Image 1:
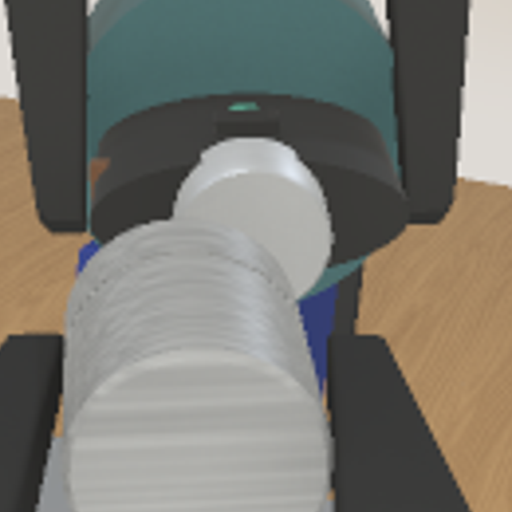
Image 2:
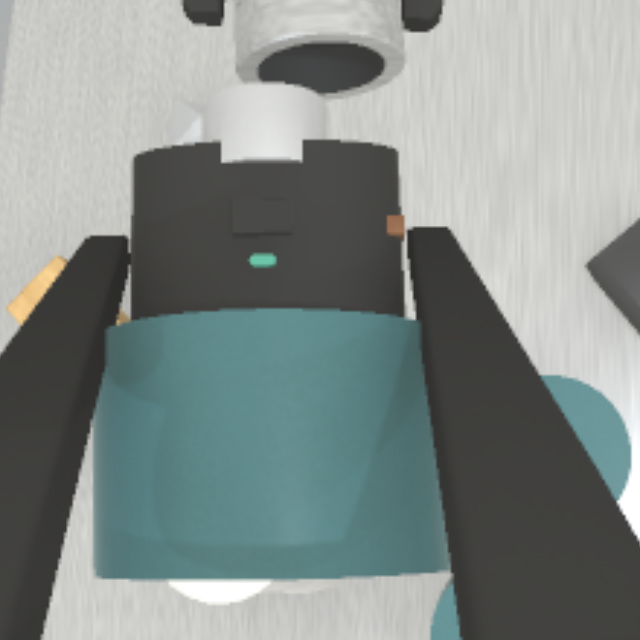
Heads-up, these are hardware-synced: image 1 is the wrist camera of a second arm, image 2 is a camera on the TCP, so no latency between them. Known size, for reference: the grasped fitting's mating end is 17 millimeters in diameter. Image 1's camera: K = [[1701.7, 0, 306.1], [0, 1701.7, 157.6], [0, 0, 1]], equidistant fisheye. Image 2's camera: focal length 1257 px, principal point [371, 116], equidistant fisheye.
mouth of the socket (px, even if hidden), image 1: [181, 325]
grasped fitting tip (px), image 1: [253, 243]
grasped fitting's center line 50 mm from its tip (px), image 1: [236, 106]
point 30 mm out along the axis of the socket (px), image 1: [169, 214]
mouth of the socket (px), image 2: [321, 69]
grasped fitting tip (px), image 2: [264, 104]
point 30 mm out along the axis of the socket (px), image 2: [335, 273]
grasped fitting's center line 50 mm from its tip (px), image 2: [270, 476]
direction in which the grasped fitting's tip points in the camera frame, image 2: [-0.04, -0.94, 0.34]
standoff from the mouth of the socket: 7.2 mm
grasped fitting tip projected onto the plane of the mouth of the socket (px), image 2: [261, 56]
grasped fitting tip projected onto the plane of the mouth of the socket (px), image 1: [259, 271]
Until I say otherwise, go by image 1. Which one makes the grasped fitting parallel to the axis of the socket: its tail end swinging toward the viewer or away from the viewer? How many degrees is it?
toward, 2°
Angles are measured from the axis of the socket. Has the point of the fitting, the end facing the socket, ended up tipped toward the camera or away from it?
Toward the camera
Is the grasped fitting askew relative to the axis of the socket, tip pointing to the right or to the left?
left
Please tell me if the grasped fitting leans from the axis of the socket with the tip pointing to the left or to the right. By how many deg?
left, 2°
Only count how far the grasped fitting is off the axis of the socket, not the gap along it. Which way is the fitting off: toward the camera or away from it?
Toward the camera, 4.7 mm.
